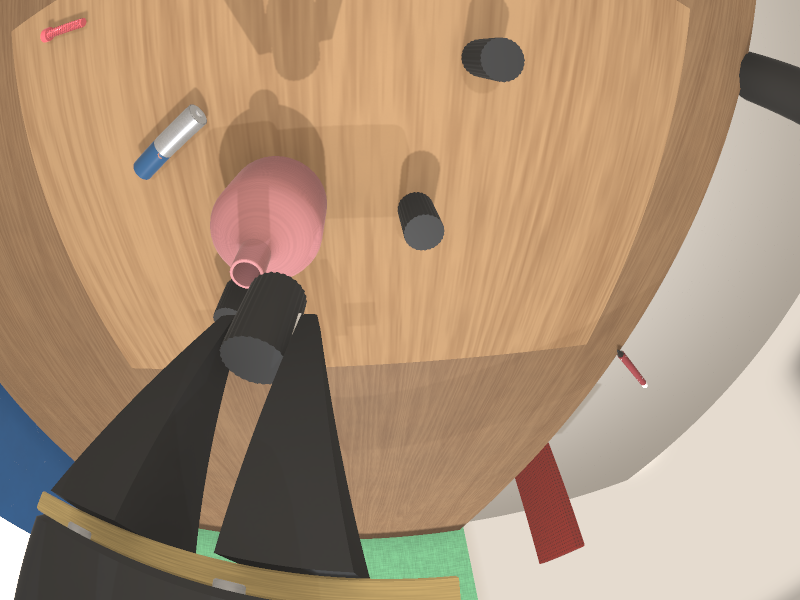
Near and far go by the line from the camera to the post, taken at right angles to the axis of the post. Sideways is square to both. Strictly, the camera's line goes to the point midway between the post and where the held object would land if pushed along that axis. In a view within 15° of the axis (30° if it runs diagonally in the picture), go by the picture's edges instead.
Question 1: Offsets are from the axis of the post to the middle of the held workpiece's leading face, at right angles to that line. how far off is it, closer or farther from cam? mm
closer, 10.9 mm
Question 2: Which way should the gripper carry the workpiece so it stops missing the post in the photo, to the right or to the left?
It should carry it to the left.
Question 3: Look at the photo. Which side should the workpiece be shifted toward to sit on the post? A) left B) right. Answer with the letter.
A
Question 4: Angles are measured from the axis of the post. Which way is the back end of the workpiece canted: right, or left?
It's canted left.
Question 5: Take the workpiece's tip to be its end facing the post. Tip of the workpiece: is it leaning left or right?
Right.
